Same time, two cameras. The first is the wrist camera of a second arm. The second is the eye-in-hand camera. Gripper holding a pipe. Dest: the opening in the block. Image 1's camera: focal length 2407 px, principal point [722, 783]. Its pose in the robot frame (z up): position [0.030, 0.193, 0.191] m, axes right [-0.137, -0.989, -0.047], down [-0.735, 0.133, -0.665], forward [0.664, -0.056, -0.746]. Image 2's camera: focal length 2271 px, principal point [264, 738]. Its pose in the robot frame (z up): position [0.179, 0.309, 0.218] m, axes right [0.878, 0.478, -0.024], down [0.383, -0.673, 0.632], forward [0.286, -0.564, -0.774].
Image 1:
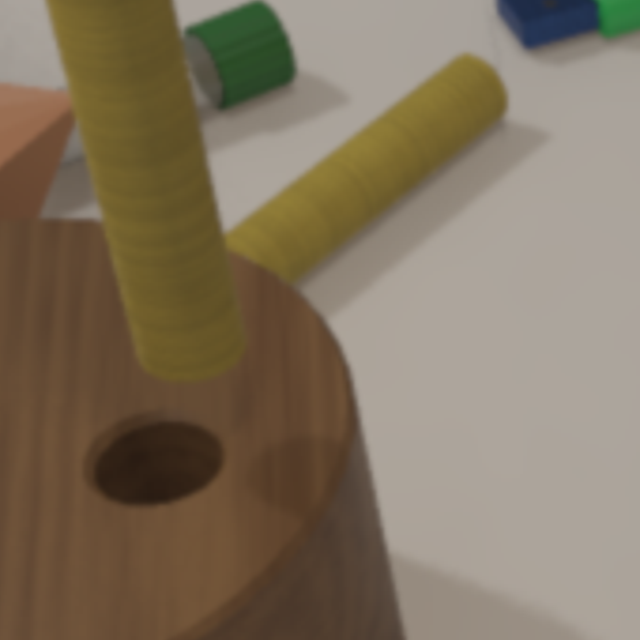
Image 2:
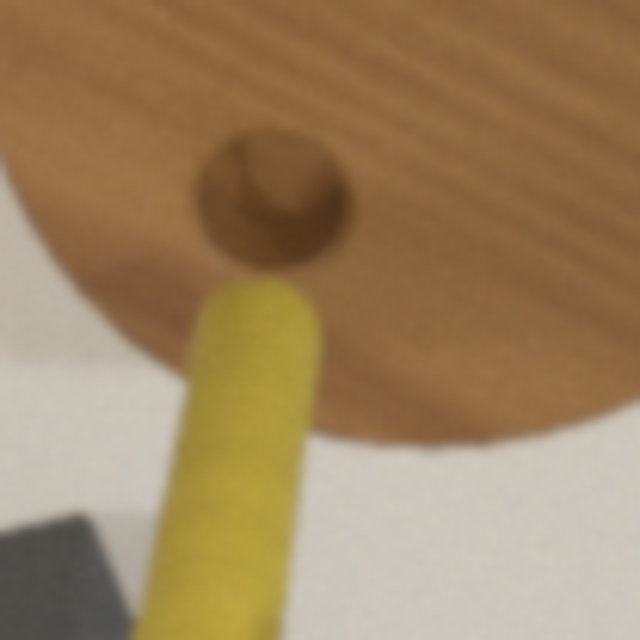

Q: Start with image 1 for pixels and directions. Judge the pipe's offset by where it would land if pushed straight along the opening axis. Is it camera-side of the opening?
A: No.
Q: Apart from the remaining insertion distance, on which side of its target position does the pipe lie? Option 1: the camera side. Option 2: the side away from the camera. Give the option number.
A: 2
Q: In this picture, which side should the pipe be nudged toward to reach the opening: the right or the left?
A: It should be nudged toward the left.
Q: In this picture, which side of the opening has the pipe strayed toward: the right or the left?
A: It has strayed toward the right.
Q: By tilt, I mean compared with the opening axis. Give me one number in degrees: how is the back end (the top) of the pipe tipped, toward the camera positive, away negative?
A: +3°
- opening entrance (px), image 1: [157, 456]
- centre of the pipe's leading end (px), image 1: [192, 346]
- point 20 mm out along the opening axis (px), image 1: [108, 289]
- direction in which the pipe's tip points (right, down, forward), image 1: [0.01, 0.63, 0.77]
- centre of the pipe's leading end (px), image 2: [258, 334]
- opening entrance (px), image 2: [271, 208]
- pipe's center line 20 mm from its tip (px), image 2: [237, 463]
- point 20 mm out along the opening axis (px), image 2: [265, 323]
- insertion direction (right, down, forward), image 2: [0.02, -0.63, 0.77]
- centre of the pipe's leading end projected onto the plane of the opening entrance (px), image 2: [261, 272]
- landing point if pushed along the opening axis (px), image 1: [215, 435]
